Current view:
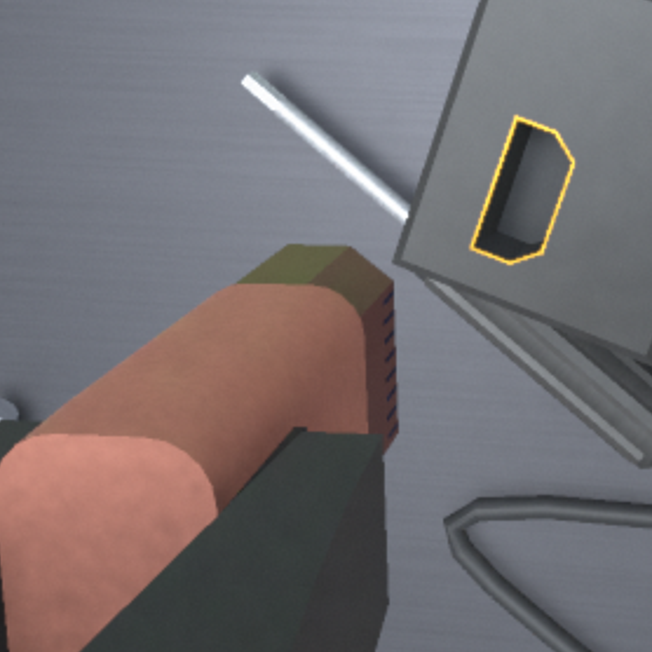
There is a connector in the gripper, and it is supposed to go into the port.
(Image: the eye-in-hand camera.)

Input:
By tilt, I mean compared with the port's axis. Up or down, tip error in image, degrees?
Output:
Up 5°

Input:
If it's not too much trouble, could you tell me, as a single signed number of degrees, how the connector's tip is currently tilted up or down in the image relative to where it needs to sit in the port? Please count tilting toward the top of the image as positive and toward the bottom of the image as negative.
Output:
+5°

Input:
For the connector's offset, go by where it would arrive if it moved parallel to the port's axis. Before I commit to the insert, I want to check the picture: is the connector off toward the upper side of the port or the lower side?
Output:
It's off toward the lower side in the picture.

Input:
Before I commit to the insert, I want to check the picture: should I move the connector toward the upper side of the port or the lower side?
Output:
Move it toward the upper side in the picture.

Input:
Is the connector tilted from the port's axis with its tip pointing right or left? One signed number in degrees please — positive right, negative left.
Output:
-3

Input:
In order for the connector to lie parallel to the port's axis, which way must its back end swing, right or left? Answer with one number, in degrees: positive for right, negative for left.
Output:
-3

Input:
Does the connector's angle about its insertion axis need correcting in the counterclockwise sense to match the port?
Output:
No.

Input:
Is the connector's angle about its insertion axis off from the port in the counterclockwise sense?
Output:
Yes.

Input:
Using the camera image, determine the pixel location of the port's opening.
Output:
(525, 195)

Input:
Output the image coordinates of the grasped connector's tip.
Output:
(345, 355)

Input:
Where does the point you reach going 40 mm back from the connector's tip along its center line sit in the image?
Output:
(162, 562)

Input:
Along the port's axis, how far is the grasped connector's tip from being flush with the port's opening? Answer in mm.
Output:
88.0 mm

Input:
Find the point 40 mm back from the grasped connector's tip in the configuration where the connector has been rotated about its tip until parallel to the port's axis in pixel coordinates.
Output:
(124, 516)

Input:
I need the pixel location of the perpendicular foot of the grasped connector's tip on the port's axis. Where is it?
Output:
(320, 324)
